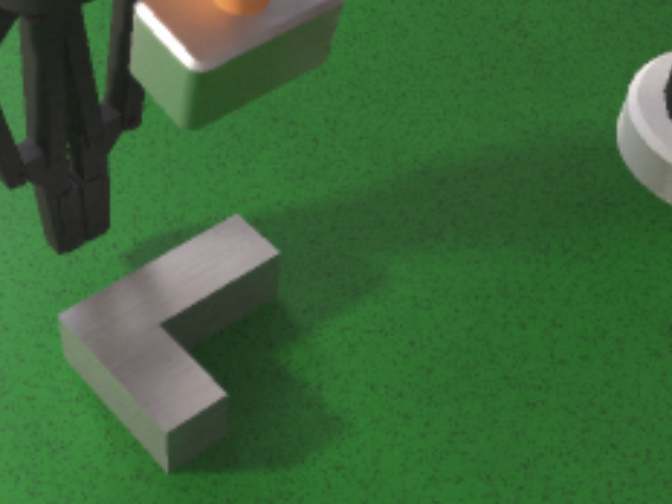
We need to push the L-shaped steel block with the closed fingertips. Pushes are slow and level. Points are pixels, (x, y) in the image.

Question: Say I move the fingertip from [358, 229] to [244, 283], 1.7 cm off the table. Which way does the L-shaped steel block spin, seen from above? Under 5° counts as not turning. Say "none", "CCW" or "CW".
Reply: none
